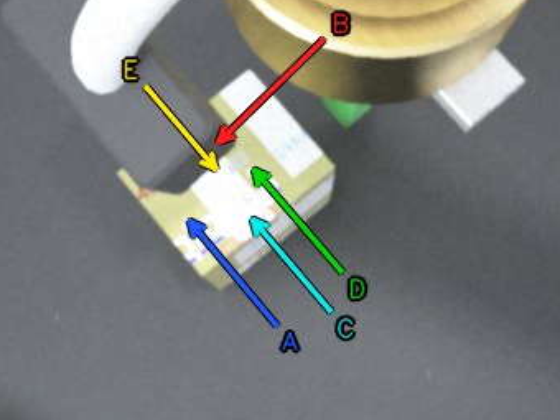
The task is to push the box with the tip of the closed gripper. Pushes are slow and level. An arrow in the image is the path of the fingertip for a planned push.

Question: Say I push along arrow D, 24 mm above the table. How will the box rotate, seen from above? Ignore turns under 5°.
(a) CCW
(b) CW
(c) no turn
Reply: a
